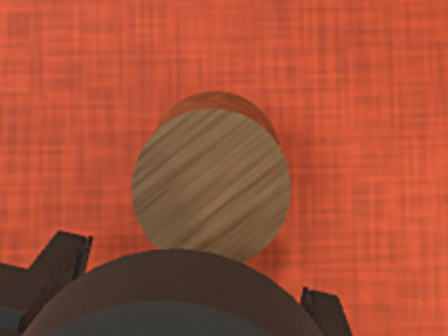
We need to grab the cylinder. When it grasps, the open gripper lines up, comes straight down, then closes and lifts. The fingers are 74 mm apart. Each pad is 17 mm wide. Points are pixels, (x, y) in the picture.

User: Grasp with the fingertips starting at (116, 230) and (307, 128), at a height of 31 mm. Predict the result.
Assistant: It's held firmly, and lifts cleanly.
